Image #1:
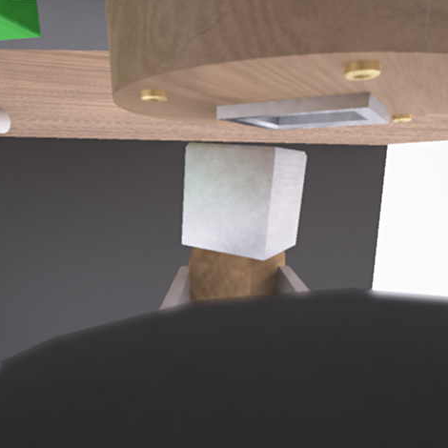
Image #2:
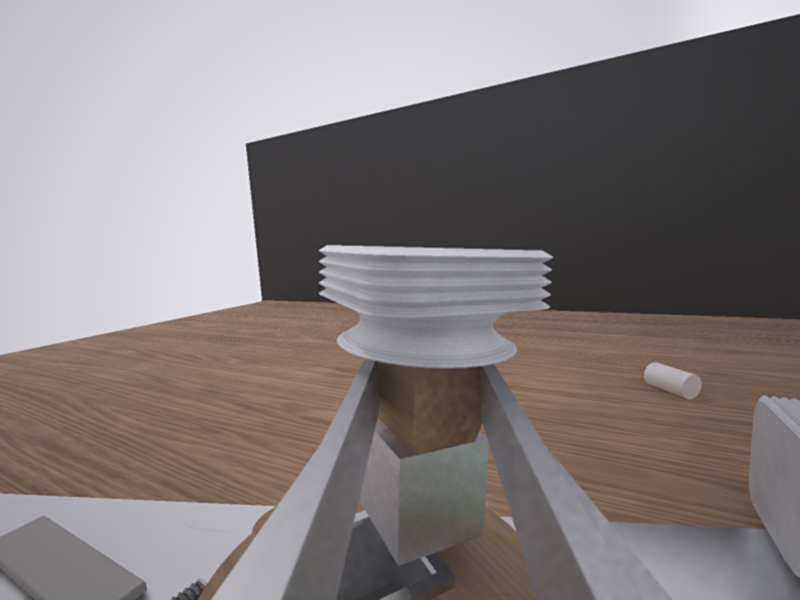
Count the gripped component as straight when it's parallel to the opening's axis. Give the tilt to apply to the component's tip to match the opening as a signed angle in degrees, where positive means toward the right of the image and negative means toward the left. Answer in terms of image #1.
-4.5°

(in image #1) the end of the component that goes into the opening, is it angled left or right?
right

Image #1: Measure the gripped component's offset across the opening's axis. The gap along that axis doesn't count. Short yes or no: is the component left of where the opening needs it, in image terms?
Yes

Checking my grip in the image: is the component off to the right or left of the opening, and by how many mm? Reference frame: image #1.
Left, 18 mm

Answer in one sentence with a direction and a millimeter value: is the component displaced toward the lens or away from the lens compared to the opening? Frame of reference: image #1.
It is displaced 4 mm away from the lens.

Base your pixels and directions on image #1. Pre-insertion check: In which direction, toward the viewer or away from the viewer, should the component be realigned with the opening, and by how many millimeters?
Toward the viewer, 4 mm

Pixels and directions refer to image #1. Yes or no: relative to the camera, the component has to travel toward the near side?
Yes
